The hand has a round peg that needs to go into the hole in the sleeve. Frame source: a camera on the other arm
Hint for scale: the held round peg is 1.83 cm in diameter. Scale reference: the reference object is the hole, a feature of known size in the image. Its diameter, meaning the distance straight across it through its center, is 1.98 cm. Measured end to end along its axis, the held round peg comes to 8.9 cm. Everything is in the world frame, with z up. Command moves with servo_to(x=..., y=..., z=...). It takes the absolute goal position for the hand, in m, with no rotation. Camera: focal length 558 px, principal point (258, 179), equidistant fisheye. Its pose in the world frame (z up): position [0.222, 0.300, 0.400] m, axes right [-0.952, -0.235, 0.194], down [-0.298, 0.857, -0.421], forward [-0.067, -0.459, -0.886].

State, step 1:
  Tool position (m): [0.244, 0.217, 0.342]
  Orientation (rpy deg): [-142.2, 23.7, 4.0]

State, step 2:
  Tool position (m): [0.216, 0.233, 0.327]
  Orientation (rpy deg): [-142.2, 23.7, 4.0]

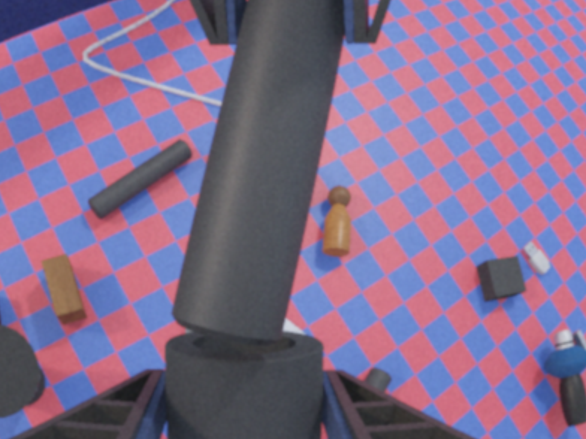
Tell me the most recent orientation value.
[-142.2, 23.7, 4.0]
